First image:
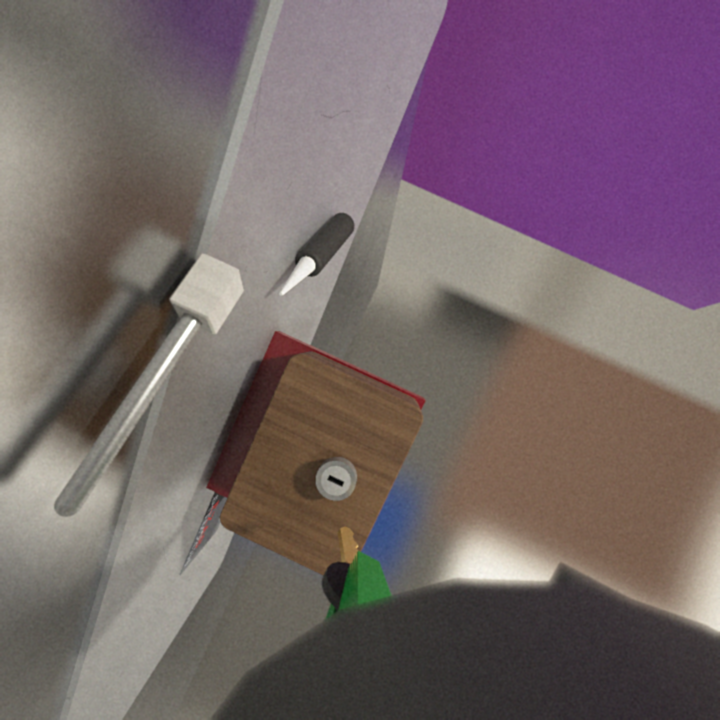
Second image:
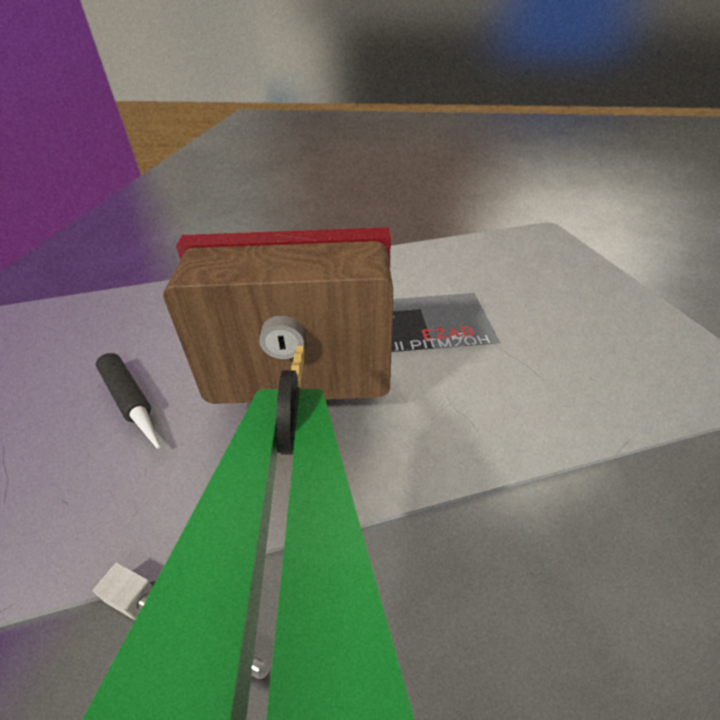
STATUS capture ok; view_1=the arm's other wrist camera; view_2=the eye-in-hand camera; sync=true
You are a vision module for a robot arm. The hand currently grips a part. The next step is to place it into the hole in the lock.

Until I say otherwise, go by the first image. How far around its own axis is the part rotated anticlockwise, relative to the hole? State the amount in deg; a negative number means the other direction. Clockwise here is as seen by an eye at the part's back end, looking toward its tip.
-3
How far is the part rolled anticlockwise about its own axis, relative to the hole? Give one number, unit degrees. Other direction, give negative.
-3
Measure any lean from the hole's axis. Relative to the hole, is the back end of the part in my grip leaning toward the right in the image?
Yes
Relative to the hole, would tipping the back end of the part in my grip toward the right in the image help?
No
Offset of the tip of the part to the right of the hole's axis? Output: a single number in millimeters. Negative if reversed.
9.5
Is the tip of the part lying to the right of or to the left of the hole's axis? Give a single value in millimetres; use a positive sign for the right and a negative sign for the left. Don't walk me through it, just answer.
9.5
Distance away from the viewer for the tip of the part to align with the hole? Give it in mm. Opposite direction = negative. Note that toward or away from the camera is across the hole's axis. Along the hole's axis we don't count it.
-11.9
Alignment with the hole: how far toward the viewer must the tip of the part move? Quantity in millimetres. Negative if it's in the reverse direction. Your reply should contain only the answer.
11.9
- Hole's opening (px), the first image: (335, 480)
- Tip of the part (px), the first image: (346, 530)
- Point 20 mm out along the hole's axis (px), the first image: (329, 497)
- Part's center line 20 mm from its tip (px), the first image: (351, 559)
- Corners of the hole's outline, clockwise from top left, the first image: (329, 474), (344, 481), (342, 487), (326, 479)
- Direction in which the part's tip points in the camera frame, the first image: [-0.12, -0.14, 0.98]
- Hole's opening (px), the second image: (281, 342)
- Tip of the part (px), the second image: (300, 347)
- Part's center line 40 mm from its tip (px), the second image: (288, 417)
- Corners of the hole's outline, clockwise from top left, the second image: (277, 335), (283, 335), (286, 349), (279, 349)
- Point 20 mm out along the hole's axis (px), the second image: (276, 377)
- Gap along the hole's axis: 17.3 mm
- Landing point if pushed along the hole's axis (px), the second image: (303, 318)
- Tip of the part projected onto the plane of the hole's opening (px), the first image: (349, 512)
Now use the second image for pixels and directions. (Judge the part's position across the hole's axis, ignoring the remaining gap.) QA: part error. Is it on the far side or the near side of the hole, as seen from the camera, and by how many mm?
Near side, 13.4 mm
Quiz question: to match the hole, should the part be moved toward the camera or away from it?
Away from it
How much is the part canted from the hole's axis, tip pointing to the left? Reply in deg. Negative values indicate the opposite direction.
-3
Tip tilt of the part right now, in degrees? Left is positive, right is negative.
-3°
